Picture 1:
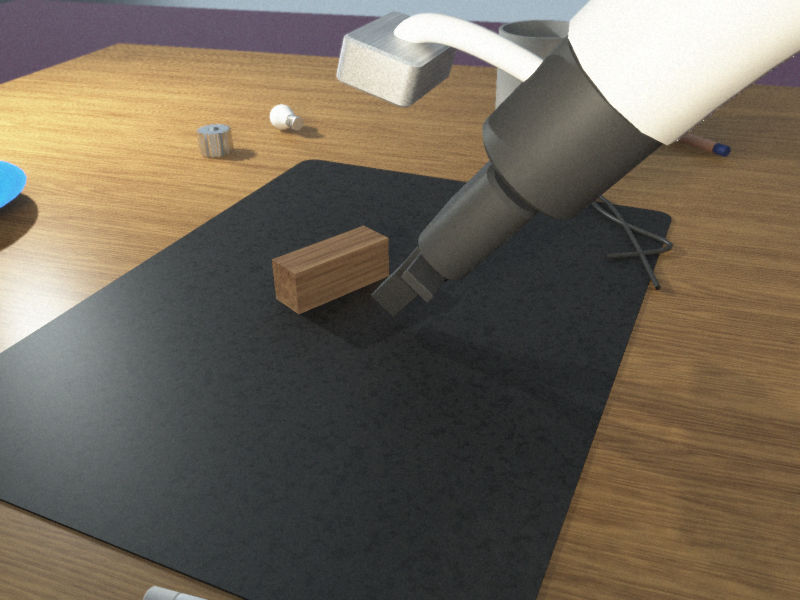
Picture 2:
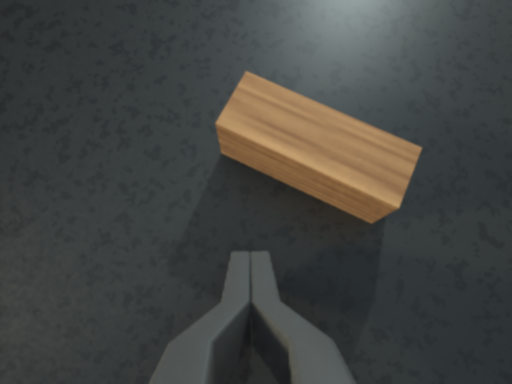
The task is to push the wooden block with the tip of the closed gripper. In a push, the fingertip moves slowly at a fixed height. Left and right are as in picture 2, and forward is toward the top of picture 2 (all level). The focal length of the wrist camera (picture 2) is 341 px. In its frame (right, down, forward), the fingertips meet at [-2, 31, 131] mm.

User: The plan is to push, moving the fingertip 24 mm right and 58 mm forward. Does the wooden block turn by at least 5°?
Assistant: Yes
